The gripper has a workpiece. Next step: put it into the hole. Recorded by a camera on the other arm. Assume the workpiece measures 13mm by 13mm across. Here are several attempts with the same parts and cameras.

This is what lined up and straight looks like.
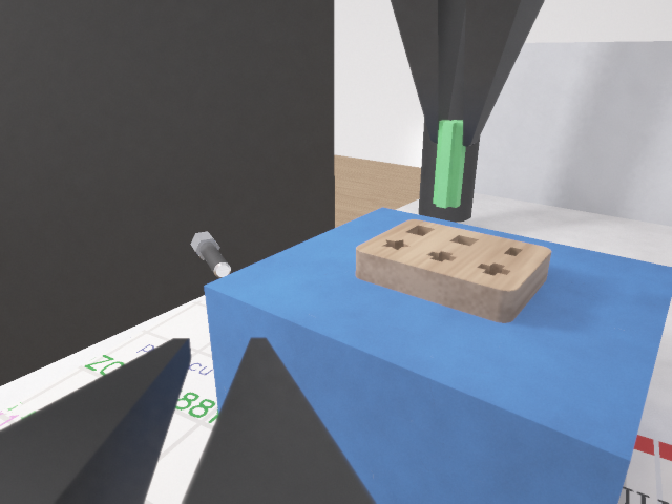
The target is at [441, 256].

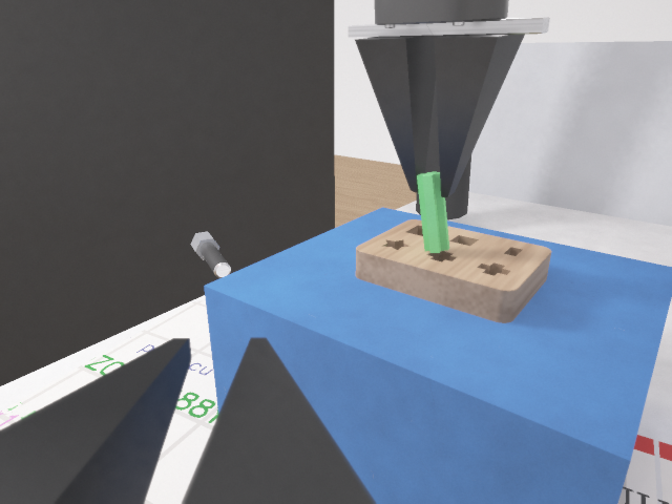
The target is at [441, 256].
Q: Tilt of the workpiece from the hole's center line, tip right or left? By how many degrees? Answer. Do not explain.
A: right, 10 degrees
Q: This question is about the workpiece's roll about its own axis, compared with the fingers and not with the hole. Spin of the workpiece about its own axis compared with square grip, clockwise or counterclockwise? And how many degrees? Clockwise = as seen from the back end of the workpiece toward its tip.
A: counterclockwise, 15 degrees

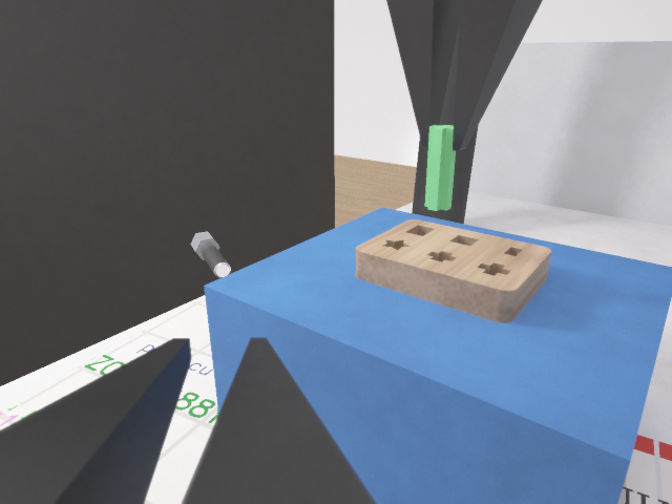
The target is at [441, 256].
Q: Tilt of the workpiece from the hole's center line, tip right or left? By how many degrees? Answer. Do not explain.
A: right, 1 degree
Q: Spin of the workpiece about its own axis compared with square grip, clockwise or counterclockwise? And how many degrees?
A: 0 degrees

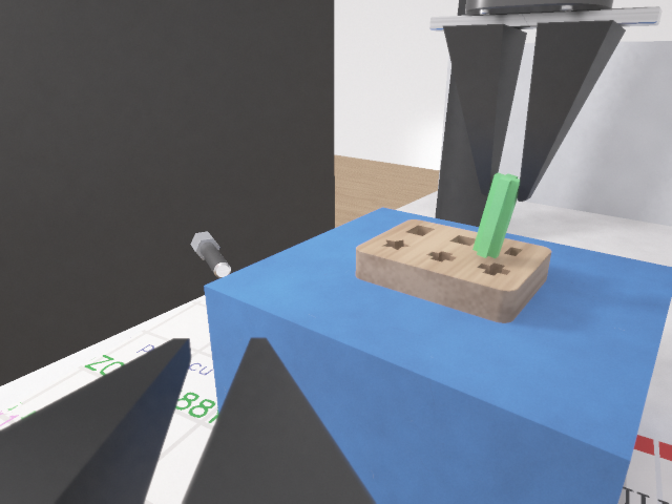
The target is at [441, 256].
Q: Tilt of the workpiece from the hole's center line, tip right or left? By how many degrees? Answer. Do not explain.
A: left, 9 degrees
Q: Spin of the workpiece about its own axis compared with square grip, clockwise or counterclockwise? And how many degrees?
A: 0 degrees

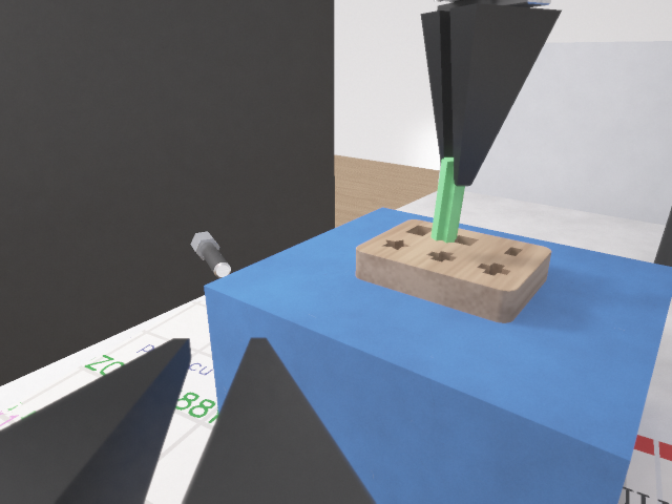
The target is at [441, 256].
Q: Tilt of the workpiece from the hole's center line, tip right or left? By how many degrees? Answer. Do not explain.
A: left, 3 degrees
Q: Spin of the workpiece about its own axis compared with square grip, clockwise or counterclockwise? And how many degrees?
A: counterclockwise, 12 degrees

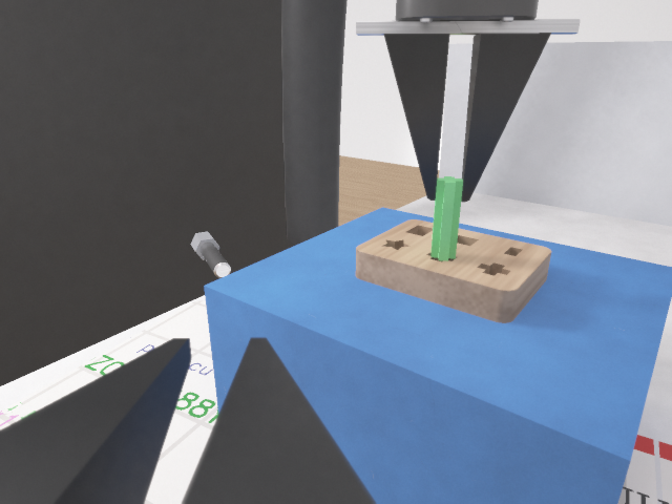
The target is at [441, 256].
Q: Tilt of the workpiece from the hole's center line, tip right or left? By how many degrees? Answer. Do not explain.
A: 0 degrees
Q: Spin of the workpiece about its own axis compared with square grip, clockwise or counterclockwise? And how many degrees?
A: 0 degrees

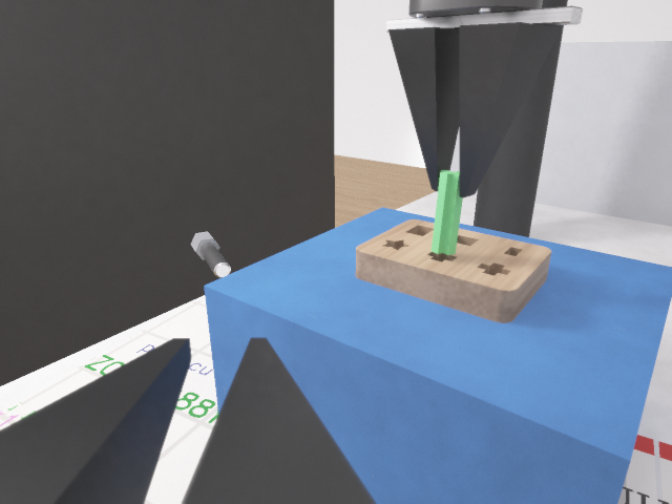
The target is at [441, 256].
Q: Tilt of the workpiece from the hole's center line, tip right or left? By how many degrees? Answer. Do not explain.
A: left, 2 degrees
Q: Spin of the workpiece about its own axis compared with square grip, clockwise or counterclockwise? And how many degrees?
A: clockwise, 9 degrees

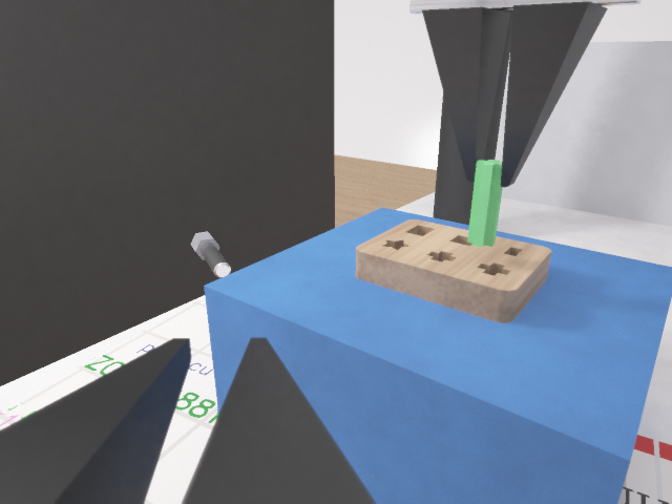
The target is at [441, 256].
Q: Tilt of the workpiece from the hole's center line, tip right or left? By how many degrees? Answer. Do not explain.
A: 0 degrees
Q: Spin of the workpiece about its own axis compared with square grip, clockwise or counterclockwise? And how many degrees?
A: counterclockwise, 6 degrees
